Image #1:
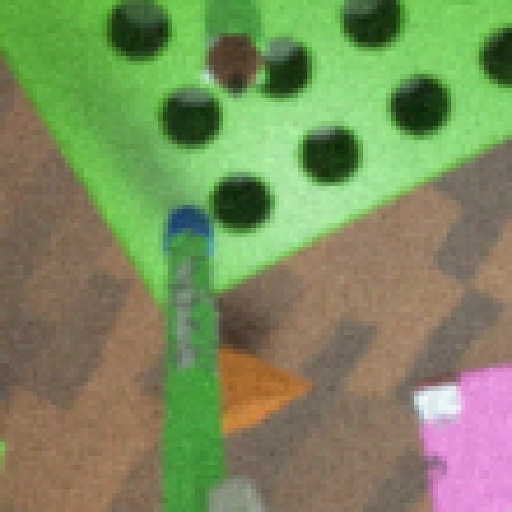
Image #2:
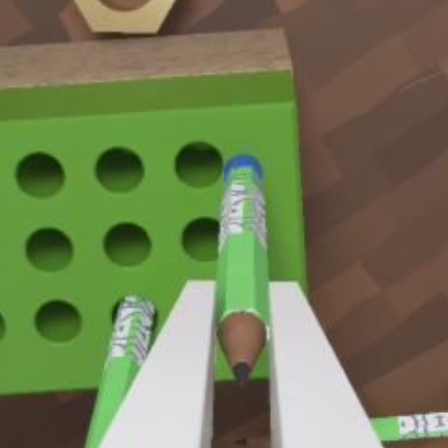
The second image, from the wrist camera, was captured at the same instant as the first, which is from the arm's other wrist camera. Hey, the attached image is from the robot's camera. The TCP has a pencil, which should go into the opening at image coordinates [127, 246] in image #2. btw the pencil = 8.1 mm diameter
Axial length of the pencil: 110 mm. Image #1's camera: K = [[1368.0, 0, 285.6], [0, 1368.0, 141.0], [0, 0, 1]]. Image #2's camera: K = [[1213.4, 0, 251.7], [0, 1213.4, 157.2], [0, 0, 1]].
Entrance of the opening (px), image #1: [280, 67]
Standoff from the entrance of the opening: 1.3 mm
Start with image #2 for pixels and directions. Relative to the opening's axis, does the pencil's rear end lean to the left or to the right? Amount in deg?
1 deg left
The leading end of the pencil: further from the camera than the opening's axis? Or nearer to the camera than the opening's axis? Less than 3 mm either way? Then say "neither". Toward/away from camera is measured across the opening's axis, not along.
Nearer
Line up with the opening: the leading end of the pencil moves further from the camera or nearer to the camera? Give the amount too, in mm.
21.0 mm further
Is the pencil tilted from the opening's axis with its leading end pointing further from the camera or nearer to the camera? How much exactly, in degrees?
4 deg further
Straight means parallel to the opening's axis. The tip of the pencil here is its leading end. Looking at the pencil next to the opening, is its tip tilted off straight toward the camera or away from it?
Its tip is tilted off away from the camera.
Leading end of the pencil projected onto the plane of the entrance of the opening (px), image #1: [188, 222]
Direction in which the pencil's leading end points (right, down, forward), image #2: [-0.01, -0.23, 0.97]
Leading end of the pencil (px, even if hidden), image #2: [243, 171]
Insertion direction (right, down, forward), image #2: [-0.01, -0.29, 0.96]
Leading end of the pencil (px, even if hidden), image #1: [188, 225]
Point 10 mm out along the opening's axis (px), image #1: [283, 81]
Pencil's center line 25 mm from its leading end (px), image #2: [242, 202]
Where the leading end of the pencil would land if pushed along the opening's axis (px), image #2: [243, 169]
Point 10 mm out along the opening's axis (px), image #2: [122, 263]
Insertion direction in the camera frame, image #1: [-0.05, -0.27, 0.96]
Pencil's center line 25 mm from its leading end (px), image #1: [190, 289]
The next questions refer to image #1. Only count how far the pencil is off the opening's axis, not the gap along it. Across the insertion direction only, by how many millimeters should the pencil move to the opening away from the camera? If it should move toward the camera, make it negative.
-25.8 mm
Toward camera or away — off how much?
25.8 mm away from the camera.
